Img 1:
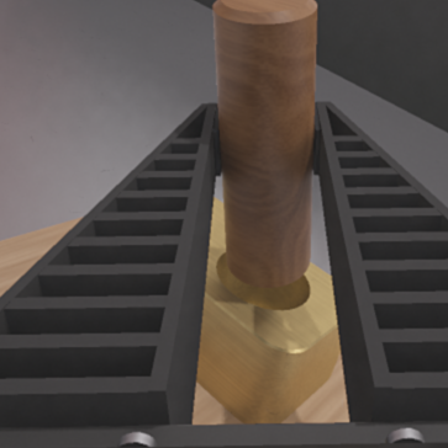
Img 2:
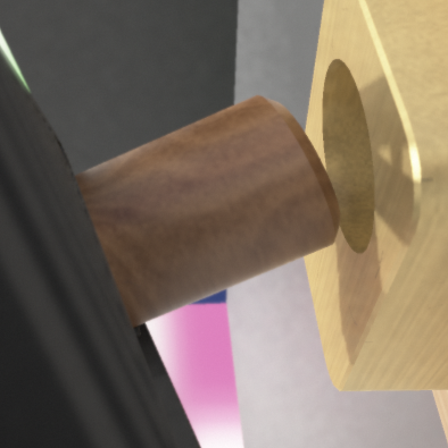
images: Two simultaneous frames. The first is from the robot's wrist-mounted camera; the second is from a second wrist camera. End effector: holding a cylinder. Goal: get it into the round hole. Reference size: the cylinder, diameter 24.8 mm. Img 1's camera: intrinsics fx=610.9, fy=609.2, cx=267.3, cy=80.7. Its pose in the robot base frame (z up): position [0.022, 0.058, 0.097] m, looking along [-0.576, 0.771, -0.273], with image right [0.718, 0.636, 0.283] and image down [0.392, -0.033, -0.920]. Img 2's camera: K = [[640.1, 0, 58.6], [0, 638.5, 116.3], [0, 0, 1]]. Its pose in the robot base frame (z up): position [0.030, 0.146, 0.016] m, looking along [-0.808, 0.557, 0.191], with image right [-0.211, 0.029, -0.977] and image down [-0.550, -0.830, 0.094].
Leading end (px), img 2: (303, 163)
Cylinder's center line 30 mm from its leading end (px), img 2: (122, 241)
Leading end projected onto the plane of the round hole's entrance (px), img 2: (347, 160)
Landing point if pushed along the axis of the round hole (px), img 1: (262, 279)
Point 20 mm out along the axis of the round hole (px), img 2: (210, 165)
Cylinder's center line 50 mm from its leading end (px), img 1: (266, 114)
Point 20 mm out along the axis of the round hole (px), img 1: (283, 219)
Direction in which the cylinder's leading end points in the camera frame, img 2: [0.91, -0.41, -0.09]
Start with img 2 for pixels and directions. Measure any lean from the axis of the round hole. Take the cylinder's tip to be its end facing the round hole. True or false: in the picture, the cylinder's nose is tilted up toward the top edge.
True
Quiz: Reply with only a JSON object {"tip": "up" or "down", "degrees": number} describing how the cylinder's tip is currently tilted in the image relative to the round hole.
{"tip": "up", "degrees": 19}
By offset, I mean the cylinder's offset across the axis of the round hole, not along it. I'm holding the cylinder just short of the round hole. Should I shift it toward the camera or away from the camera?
I should shift it away from the camera.
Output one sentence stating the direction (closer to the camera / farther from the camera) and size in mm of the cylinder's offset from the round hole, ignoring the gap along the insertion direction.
The cylinder is 1.2 mm closer to the camera.
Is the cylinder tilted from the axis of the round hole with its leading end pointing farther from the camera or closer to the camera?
Farther
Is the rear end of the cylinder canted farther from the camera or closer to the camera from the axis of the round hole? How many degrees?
Closer, 4°
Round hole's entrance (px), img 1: (263, 276)
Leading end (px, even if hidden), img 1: (268, 261)
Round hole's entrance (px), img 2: (344, 155)
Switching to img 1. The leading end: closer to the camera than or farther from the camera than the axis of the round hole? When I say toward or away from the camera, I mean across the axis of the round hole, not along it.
Closer
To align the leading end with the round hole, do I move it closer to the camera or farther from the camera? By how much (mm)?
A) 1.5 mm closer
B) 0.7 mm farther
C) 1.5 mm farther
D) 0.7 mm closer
C
